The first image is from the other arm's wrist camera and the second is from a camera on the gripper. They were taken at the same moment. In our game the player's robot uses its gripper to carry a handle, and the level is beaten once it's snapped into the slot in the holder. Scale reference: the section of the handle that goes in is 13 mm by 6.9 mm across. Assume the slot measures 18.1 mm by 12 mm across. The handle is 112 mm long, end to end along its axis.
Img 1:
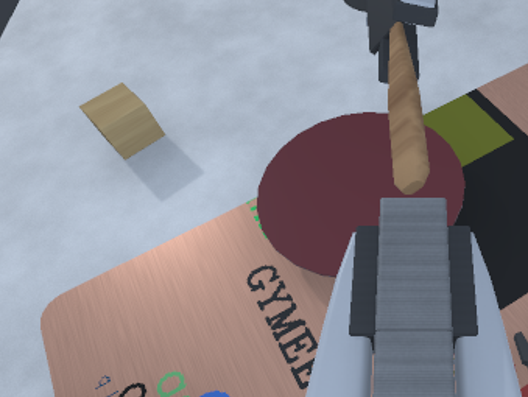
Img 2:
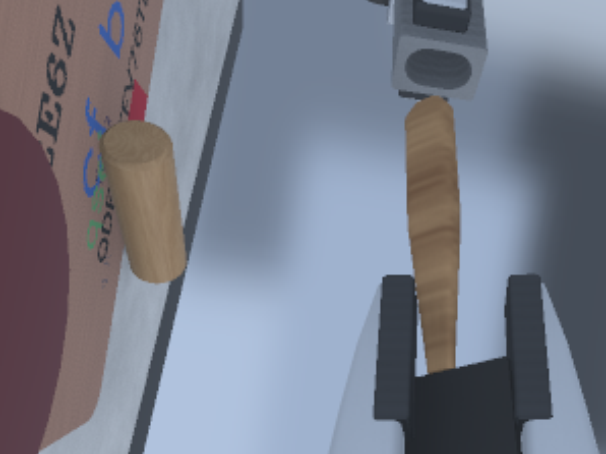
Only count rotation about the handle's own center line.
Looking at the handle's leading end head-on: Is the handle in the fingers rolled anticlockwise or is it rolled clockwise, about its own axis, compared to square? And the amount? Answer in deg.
27 degrees clockwise
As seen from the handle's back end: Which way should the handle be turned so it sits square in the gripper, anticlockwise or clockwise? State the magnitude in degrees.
27 degrees clockwise
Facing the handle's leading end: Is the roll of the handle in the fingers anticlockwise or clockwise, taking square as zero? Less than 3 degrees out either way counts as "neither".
Clockwise
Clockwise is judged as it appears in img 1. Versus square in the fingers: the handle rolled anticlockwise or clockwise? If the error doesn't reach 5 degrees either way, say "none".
Clockwise
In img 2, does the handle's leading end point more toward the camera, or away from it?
Away
